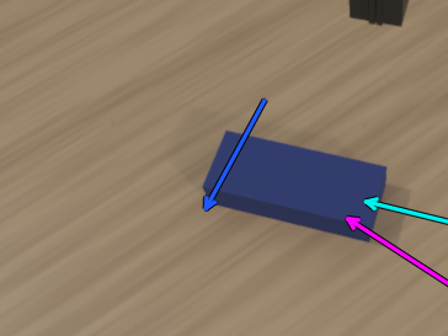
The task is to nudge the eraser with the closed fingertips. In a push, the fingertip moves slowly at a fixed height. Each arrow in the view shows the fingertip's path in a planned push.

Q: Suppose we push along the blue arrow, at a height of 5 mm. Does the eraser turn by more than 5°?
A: Yes
